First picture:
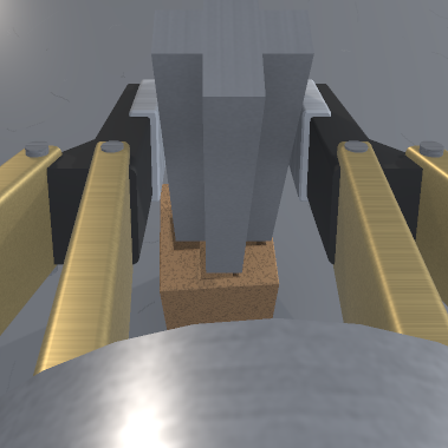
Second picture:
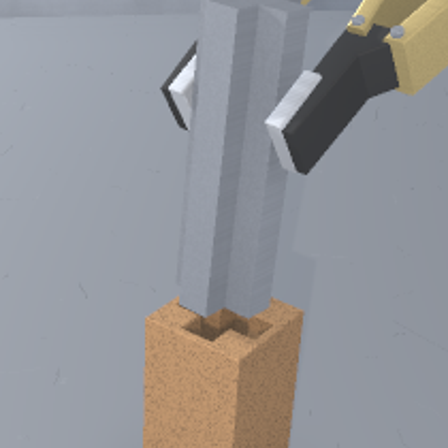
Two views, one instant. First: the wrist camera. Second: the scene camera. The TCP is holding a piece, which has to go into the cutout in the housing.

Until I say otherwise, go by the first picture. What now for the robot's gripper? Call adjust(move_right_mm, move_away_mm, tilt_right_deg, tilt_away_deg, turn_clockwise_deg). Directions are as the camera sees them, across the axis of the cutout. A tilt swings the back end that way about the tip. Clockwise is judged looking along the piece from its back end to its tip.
adjust(-2.8, 0.7, -1, 5, -3)
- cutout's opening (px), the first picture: (215, 230)
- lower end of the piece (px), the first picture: (223, 224)
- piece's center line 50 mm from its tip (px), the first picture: (226, 160)
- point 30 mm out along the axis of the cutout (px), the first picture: (215, 190)
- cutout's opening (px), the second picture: (225, 313)
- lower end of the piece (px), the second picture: (221, 295)
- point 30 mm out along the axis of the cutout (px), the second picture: (230, 244)
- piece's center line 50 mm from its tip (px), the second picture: (235, 171)
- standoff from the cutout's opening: 6.4 mm
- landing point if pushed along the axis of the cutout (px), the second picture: (221, 309)
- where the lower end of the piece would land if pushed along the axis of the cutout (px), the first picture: (223, 232)

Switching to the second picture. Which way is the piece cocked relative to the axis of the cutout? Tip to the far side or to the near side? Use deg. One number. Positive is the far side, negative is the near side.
-4.3
